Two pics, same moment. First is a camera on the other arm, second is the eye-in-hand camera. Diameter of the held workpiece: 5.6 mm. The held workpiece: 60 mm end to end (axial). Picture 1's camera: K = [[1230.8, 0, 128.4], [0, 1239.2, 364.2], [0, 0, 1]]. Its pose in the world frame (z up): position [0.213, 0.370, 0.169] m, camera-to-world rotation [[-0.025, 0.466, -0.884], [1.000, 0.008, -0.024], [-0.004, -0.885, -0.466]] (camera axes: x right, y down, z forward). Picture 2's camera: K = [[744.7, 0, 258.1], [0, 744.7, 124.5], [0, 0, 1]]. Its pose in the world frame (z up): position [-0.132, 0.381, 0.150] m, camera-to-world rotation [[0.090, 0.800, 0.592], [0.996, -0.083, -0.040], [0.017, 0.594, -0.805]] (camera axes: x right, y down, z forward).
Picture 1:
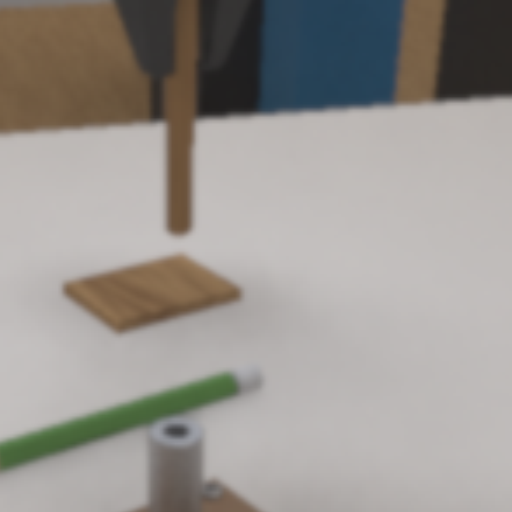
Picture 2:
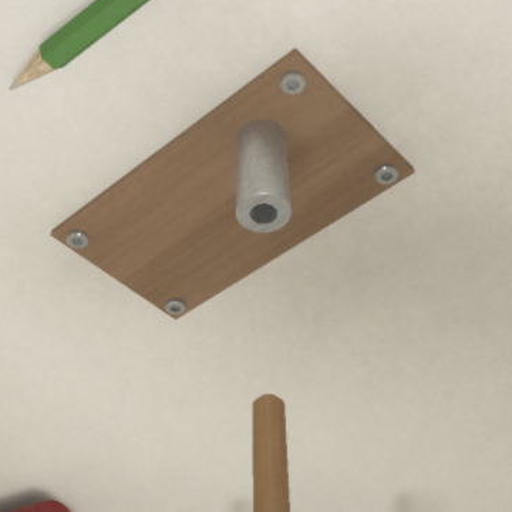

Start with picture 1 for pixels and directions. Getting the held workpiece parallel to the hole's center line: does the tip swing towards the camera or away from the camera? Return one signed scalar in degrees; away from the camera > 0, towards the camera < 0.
0
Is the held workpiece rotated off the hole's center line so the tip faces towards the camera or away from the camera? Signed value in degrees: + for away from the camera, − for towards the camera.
0
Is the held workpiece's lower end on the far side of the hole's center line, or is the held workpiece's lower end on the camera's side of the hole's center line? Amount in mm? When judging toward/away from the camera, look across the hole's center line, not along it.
0 mm
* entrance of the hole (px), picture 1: (176, 431)
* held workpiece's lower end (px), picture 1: (178, 233)
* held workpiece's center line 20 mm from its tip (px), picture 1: (180, 136)
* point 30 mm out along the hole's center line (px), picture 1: (178, 306)
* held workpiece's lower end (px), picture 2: (268, 399)
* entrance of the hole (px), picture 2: (263, 213)
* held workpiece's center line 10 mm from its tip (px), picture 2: (270, 455)
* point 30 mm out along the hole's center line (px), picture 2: (267, 324)
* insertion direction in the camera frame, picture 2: [-0.02, -0.59, 0.80]
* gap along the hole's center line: 46 mm
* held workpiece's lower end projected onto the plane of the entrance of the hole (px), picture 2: (262, 213)
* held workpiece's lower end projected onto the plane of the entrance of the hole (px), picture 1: (175, 430)
